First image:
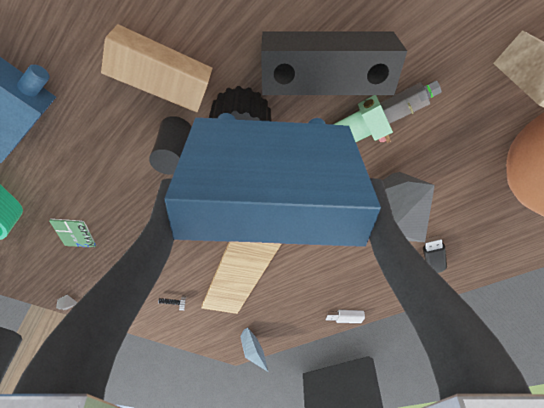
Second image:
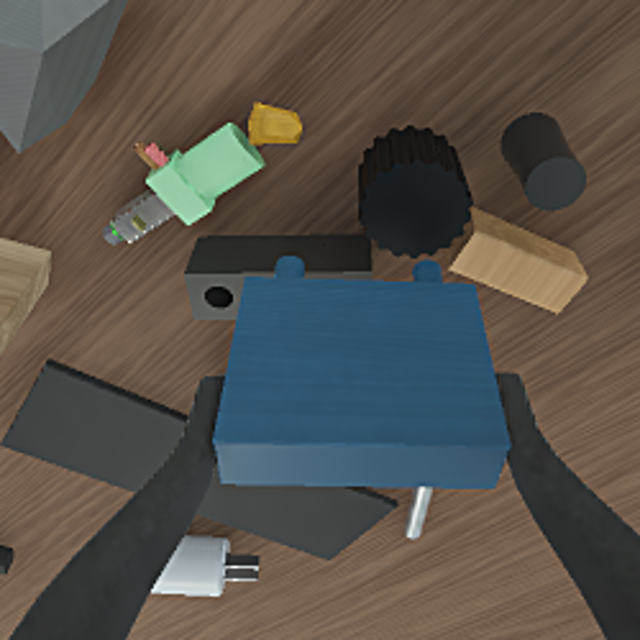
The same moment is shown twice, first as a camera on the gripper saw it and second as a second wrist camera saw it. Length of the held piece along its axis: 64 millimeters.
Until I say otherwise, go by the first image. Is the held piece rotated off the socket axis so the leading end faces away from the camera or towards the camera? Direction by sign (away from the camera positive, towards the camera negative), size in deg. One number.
+5.5
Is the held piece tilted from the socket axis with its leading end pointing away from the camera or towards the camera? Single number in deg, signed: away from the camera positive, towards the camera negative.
+5.5
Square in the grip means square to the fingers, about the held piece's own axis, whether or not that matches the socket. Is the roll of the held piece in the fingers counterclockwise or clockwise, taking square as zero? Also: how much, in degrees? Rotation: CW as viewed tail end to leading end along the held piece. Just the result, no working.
3.3 degrees clockwise
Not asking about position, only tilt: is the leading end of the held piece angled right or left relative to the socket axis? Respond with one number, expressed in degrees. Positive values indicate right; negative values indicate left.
-1.1
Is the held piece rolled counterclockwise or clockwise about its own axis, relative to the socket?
clockwise
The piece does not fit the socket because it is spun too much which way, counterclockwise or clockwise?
clockwise
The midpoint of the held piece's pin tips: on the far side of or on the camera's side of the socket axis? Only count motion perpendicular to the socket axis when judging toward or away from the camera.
far side
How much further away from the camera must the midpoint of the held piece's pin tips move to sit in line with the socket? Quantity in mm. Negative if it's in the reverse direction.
-13.5
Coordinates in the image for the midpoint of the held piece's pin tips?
x=271, y=123
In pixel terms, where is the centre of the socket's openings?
x=331, y=74
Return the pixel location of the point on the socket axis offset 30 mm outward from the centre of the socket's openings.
x=341, y=111
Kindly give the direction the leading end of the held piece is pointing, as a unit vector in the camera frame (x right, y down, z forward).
[0.00, -0.66, 0.75]
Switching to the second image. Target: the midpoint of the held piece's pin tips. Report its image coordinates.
x=358, y=267
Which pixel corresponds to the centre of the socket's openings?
x=280, y=296
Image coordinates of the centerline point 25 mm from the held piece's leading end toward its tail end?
x=359, y=330
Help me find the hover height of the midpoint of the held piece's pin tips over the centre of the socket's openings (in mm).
9.4
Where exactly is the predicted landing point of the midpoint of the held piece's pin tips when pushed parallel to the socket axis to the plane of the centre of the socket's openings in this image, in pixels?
x=358, y=249
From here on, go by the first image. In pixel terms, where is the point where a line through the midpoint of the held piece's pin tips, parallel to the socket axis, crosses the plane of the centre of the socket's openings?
x=271, y=112
